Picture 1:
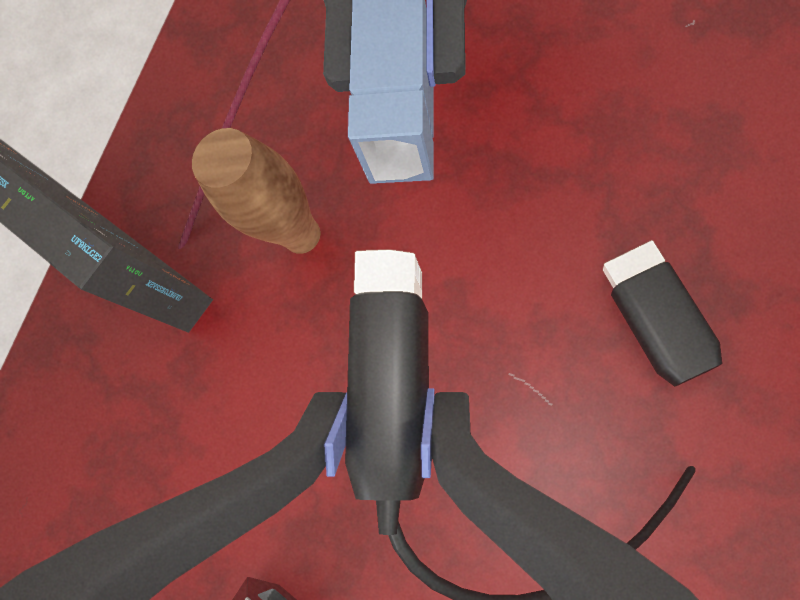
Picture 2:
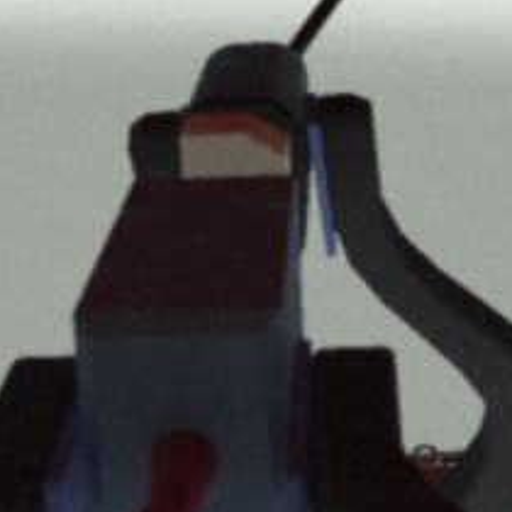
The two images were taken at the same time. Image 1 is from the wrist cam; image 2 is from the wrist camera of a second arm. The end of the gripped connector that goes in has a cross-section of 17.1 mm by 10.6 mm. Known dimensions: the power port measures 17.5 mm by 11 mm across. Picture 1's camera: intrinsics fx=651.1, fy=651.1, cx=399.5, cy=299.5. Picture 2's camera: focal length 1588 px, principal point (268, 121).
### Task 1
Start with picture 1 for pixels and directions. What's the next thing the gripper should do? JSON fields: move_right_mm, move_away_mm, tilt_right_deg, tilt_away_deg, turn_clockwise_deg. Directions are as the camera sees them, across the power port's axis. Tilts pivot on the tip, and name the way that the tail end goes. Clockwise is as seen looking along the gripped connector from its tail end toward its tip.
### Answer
{"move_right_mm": 0.1, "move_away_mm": 0.0, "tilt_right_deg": 0, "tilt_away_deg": 0, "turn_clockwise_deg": 0}
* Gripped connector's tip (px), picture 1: (391, 263)
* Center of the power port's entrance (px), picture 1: (393, 161)
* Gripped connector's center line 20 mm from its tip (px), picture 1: (390, 365)
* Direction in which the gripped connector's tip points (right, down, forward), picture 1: [0.01, -0.97, 0.25]
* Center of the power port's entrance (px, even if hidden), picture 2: (221, 287)
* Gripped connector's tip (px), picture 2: (236, 212)
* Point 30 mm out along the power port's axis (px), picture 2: (242, 190)
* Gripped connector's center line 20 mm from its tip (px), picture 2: (248, 159)
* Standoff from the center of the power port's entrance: 22.0 mm
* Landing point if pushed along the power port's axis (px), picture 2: (220, 287)
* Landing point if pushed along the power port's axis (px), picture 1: (393, 161)
